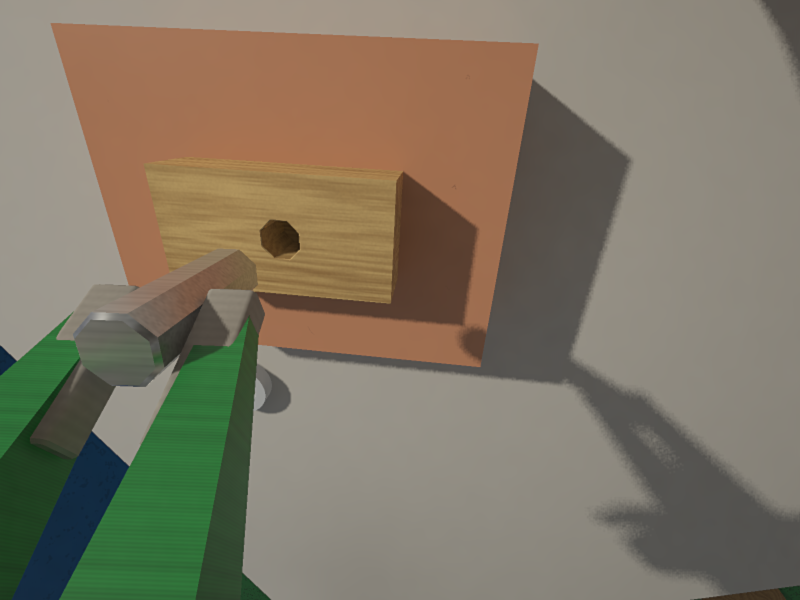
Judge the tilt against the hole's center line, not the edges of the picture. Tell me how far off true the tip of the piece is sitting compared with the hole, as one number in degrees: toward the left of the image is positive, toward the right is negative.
5°
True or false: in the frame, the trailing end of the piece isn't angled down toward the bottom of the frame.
True
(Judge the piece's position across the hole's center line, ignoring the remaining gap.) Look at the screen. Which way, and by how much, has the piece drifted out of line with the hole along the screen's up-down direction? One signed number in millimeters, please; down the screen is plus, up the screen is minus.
-1.1 mm
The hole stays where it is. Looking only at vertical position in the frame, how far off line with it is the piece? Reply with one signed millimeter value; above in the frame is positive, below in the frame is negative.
+1.1 mm
